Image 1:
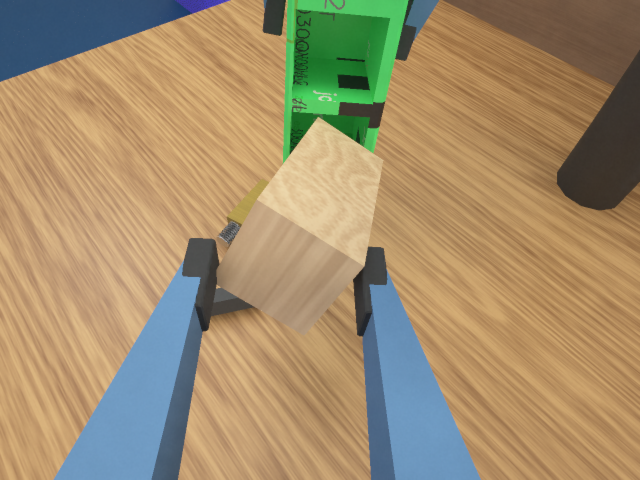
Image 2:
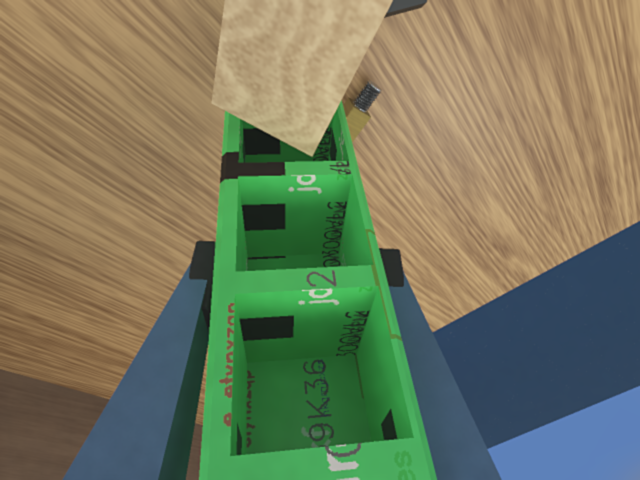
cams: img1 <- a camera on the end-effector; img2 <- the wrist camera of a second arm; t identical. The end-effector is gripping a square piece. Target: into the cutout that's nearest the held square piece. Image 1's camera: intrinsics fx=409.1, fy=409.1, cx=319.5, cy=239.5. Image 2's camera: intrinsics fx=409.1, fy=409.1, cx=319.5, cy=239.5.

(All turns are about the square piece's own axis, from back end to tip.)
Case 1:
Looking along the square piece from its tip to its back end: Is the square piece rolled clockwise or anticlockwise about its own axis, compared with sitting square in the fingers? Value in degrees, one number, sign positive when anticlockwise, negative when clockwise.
25.8
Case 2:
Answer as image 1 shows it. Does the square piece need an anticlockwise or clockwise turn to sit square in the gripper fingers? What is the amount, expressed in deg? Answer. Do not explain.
Anticlockwise, 25.8 deg
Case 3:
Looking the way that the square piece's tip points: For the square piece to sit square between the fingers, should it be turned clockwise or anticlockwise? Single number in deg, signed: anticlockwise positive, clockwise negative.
25.8
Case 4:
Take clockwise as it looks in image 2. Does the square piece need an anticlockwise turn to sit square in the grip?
Yes
